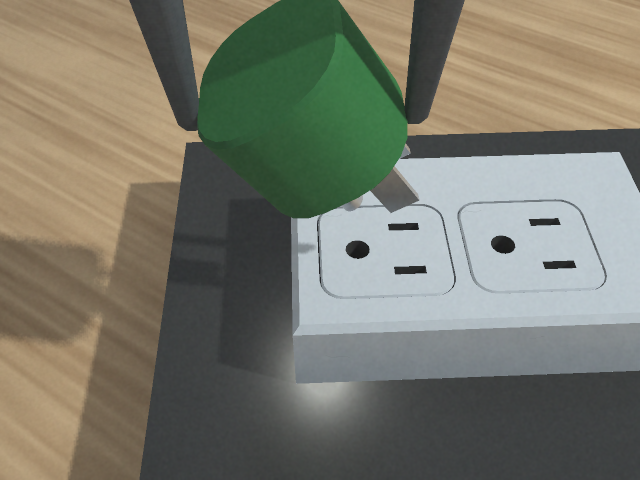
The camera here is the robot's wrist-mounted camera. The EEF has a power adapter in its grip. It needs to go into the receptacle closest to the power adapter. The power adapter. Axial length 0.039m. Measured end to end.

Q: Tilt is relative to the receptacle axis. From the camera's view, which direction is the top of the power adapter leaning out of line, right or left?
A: Left
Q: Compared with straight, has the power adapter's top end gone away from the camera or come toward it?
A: Toward
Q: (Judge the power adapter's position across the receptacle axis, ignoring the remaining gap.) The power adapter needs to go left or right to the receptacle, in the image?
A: Right
